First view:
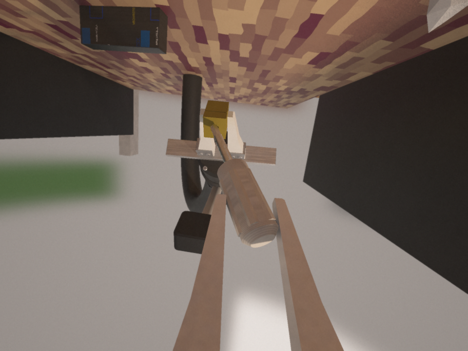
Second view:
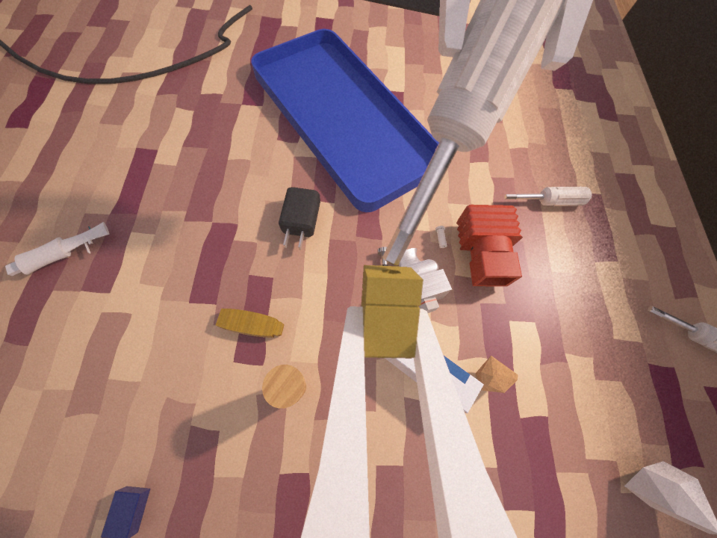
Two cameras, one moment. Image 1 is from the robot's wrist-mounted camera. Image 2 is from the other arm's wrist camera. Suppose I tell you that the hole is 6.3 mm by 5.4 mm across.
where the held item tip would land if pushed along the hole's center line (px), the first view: [214, 125]
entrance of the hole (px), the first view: [214, 128]
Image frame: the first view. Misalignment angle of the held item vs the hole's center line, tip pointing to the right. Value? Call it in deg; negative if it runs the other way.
-21.8
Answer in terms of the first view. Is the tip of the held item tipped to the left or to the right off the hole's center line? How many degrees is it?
left, 21.8°
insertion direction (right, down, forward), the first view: [0.06, -0.73, 0.68]
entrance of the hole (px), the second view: [391, 271]
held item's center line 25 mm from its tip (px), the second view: [429, 183]
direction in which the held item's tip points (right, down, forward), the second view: [-0.43, 0.88, 0.23]
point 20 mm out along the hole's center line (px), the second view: [396, 201]
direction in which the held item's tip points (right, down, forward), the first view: [-0.31, -0.73, 0.60]
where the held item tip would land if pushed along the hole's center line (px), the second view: [389, 269]
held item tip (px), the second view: [389, 261]
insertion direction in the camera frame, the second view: [-0.06, 0.97, 0.23]
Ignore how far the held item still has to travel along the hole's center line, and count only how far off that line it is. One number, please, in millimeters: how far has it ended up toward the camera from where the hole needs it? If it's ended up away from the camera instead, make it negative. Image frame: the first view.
+2.4 mm
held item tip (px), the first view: [213, 127]
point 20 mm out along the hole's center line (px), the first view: [210, 146]
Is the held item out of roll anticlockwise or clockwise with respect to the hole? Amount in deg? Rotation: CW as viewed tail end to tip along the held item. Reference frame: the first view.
Can't tell exactly from this view: probably between 10.0° clockwise and 25.0° anticlockwise. A closer look or another angle would help.
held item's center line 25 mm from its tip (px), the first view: [224, 152]
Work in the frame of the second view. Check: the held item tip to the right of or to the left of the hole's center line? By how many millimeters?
left, 0.6 mm
